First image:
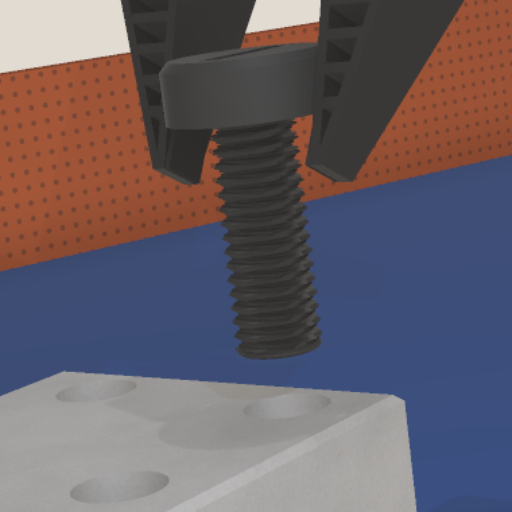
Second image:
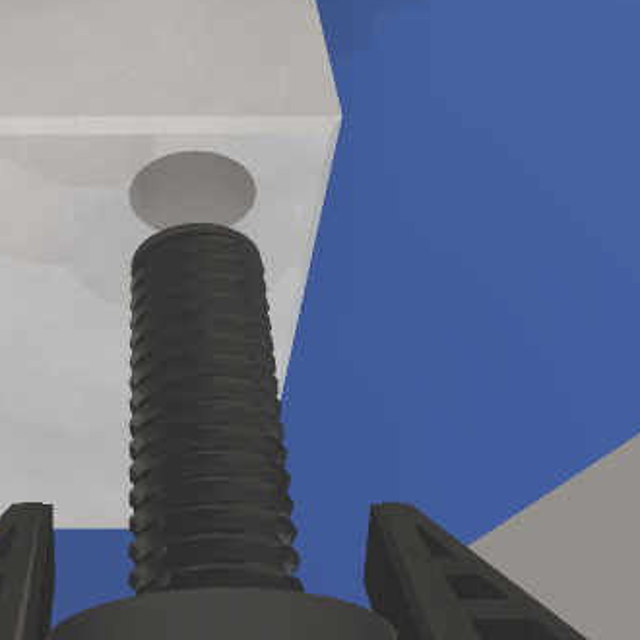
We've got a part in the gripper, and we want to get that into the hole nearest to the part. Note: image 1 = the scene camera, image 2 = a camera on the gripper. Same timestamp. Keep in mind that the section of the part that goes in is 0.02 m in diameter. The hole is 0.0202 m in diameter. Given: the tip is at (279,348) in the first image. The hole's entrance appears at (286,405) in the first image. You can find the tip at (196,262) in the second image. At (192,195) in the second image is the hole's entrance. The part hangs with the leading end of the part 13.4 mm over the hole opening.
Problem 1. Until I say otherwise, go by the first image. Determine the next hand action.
It's lined up and straight, so slide it straight in.
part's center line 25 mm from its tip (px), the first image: (266,240)
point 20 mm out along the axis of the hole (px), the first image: (276,320)
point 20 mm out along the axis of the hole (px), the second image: (198,298)
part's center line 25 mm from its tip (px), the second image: (205,414)
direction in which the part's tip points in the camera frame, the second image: [0.00, -0.72, 0.69]
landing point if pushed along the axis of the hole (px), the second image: (192,195)
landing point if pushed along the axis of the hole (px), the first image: (286,405)

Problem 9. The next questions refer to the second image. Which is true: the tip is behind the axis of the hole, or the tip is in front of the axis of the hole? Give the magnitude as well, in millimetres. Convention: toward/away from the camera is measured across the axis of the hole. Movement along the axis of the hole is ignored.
0.0 mm
